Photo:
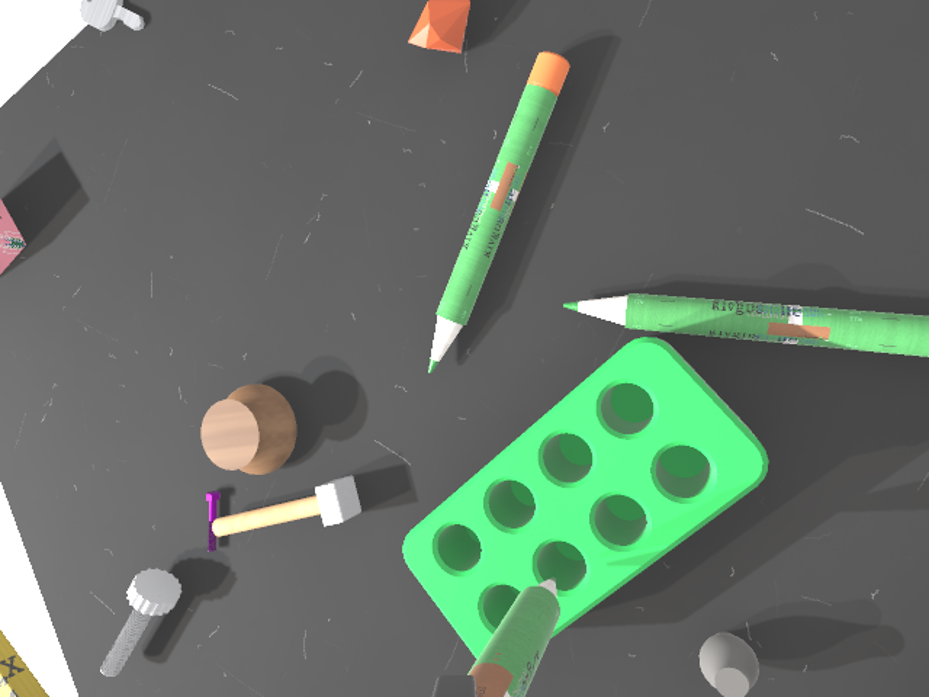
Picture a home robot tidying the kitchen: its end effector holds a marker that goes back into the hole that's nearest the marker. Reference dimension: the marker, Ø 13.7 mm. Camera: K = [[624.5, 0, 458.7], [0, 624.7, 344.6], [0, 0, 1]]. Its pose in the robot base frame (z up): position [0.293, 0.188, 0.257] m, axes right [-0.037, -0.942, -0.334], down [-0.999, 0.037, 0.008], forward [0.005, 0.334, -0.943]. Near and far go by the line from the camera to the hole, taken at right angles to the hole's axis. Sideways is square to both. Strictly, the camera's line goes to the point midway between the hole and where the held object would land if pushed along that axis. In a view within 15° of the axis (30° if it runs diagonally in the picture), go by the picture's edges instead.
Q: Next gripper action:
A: It's lined up and straight, so guide it straight in.
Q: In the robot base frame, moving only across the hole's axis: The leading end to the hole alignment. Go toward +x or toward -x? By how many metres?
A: +x, 0.001 m
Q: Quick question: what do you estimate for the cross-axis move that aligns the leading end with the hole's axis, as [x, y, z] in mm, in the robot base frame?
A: [0.9, -0.8, 0.0]
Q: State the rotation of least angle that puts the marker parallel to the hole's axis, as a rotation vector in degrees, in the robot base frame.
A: [0, 0, 0]
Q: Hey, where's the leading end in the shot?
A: (553, 579)
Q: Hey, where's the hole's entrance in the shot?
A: (560, 567)
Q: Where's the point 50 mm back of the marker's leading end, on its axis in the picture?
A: (517, 645)
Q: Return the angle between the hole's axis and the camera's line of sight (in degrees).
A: 22 degrees
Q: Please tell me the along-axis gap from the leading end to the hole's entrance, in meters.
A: 0.009 m
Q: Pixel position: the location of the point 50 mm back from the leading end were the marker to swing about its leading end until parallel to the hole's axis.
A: (518, 646)
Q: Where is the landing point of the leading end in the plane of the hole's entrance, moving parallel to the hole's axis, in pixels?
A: (558, 569)
